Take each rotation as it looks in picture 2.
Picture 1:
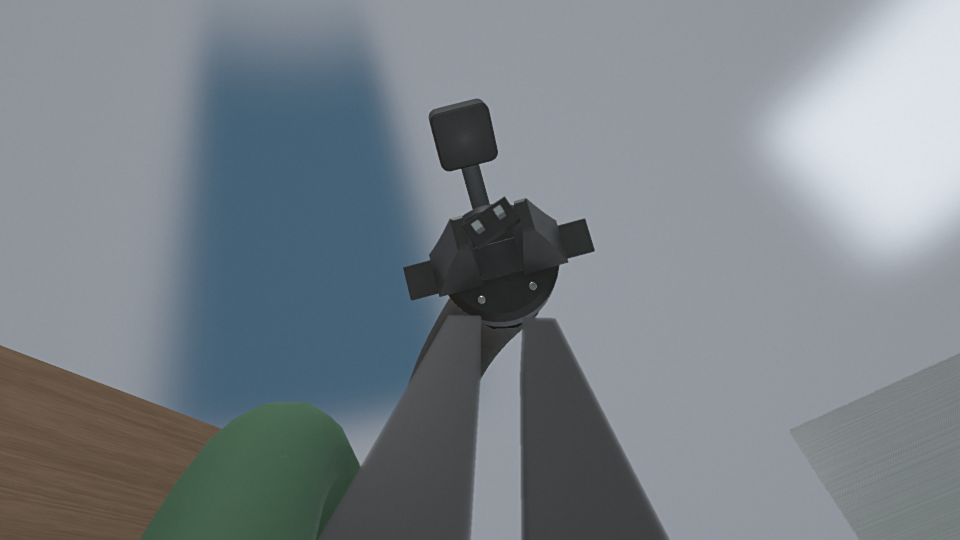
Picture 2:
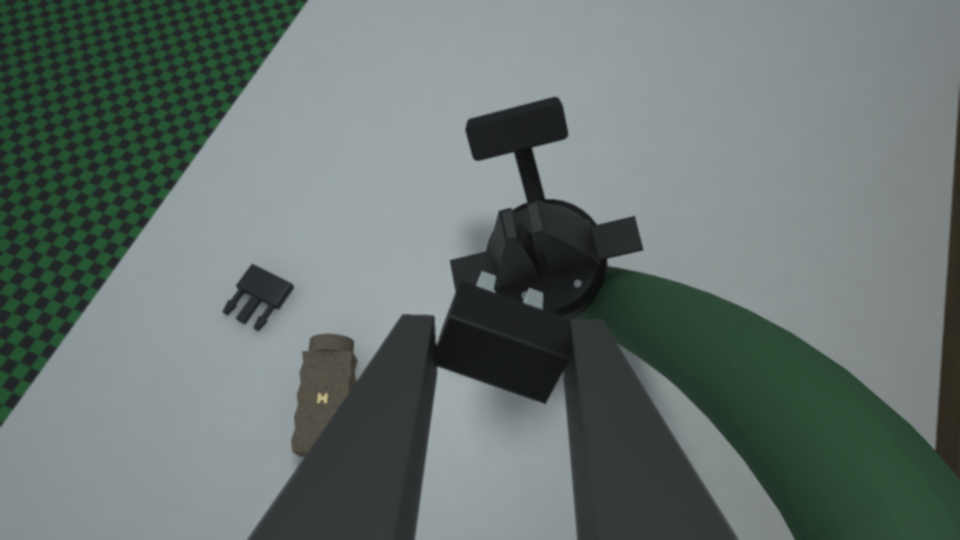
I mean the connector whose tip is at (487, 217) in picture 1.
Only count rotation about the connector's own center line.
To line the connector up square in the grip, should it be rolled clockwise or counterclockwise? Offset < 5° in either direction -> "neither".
Counterclockwise
